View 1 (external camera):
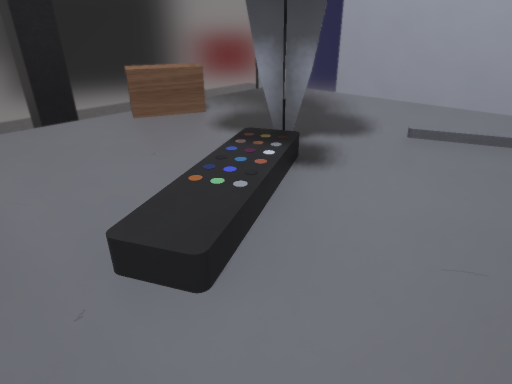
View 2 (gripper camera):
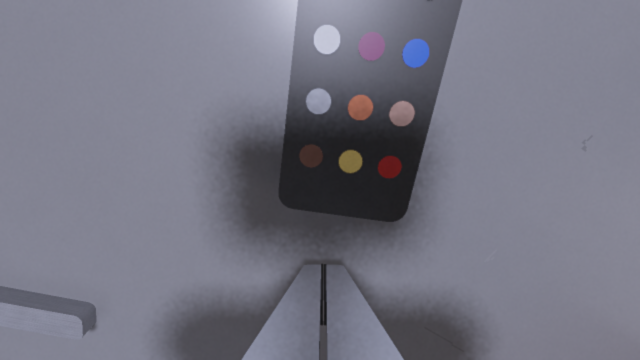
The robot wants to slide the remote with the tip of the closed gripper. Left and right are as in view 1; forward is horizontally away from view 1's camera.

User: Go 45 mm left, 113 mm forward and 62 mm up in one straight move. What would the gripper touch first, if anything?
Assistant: Nothing
